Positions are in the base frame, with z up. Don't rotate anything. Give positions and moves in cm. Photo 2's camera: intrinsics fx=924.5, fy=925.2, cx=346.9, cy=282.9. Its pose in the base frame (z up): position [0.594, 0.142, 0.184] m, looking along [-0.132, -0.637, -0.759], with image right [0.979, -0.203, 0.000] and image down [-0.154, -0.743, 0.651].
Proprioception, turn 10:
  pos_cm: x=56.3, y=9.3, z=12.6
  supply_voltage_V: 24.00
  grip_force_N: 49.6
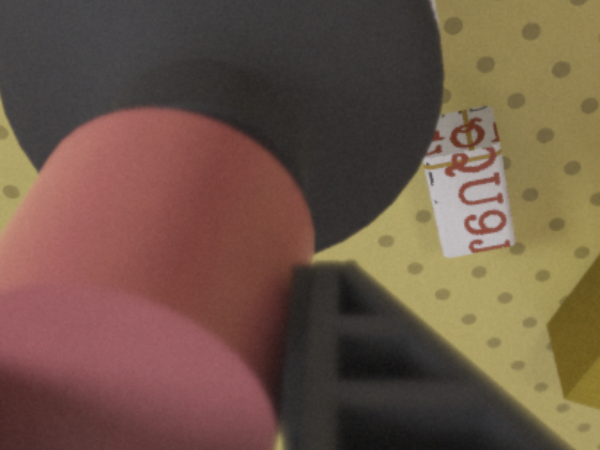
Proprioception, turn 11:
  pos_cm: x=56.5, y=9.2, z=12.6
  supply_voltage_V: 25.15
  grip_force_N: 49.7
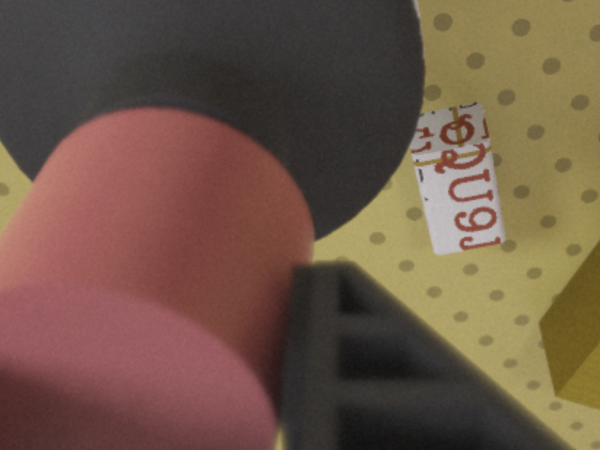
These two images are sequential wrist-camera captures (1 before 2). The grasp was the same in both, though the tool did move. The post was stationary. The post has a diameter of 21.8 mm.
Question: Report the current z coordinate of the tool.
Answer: 12.6 cm
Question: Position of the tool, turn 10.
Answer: x=56.3, y=9.3, z=12.6
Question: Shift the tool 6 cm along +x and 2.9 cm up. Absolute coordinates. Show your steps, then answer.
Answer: Now at x=56.5, y=9.2, z=12.6
Move by x=6.0, y=0.0, z=2.9
x: 56.5 + 6.0 = 62.5
y: 9.2 + 0.0 = 9.2
z: 12.6 + 2.9 = 15.5
=> x=62.5, y=9.2, z=15.5
